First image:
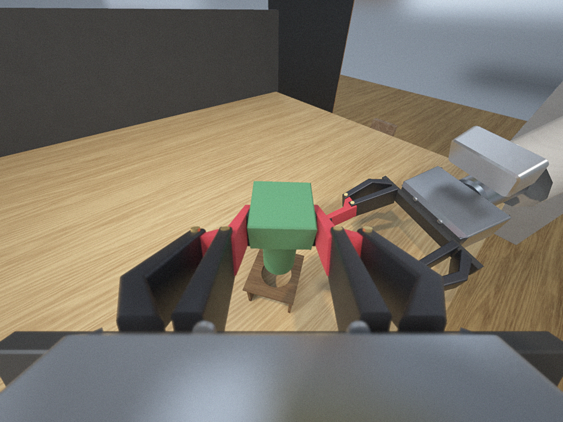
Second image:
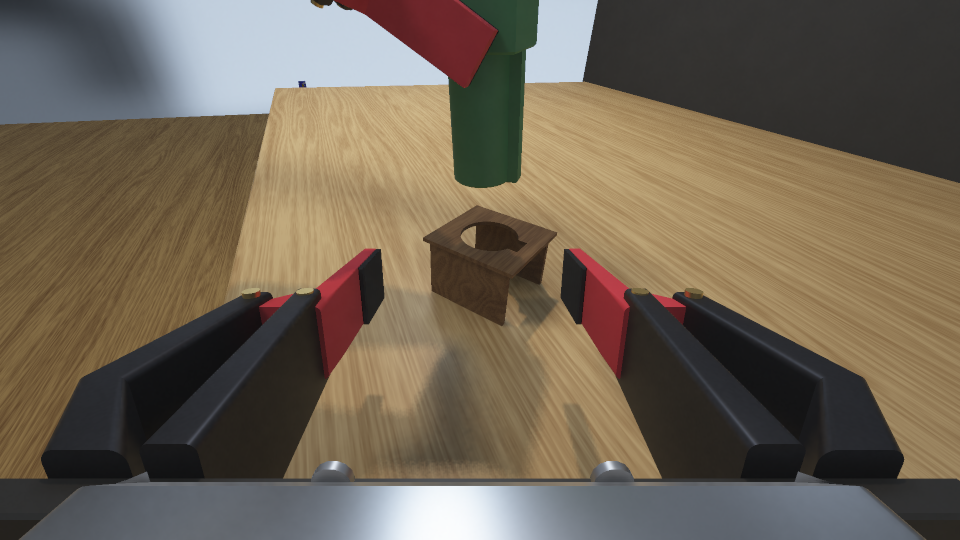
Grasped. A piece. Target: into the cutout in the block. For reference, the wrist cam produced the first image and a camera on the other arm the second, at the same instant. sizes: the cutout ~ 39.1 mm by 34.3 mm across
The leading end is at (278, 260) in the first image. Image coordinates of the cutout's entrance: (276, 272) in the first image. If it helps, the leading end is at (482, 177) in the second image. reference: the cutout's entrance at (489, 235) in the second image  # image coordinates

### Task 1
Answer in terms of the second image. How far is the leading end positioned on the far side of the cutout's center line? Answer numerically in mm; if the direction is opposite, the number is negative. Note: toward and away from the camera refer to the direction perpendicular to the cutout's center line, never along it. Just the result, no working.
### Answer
-0.8

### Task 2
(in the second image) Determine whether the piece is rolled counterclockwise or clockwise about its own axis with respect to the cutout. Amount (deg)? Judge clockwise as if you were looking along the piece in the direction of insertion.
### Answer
16° counterclockwise

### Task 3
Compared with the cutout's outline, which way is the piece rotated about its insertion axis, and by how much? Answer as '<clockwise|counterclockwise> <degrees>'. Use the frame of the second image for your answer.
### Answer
counterclockwise 16

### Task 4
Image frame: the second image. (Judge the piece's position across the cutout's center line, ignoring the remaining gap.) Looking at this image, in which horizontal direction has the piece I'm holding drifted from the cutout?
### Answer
To the left.

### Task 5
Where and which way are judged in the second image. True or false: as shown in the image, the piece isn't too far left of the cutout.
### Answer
False

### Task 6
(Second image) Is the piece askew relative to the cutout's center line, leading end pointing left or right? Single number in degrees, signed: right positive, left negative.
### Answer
4

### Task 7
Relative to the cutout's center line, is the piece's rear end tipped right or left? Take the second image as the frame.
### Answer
Left

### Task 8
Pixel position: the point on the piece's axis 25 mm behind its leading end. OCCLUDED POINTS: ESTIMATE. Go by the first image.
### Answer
(279, 248)

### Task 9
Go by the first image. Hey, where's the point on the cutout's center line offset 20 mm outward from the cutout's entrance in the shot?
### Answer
(276, 263)

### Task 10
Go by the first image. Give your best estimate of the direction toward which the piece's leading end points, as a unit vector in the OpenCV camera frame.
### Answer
[-0.04, 0.64, 0.76]

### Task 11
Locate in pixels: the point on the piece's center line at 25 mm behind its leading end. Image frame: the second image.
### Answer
(481, 129)

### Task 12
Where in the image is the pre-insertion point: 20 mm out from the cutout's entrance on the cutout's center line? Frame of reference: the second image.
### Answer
(491, 204)

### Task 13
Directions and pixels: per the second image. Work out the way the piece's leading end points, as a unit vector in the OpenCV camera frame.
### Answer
[0.03, 0.83, 0.56]

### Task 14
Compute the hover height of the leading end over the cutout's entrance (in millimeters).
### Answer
35.6

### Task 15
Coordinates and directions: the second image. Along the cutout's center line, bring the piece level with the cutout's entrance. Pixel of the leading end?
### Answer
(479, 235)

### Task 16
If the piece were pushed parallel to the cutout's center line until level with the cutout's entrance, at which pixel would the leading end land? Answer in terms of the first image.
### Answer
(278, 277)
